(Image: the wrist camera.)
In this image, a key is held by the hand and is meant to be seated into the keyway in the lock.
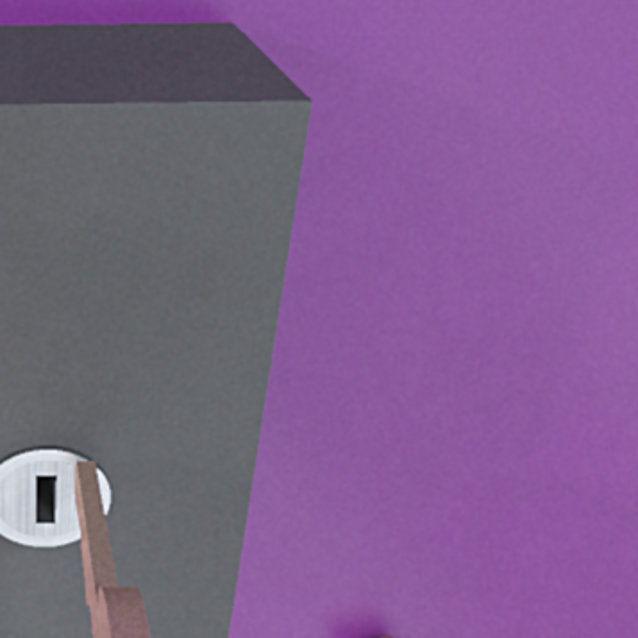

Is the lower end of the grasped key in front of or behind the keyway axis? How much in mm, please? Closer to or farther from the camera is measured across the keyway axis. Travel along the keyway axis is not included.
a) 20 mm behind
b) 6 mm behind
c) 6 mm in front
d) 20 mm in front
c
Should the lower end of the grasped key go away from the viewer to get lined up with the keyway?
yes
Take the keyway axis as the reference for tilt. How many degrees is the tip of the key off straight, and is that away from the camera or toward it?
8°, away from the camera
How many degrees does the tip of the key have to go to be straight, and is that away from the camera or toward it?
8°, toward the camera
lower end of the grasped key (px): (83, 475)
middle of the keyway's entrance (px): (45, 499)
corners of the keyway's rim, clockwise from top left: (36, 475), (56, 475), (55, 523), (35, 523)
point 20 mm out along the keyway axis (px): (57, 625)
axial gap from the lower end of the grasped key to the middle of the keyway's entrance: 2 mm
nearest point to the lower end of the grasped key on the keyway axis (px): (46, 510)
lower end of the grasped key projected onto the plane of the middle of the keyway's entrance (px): (81, 464)
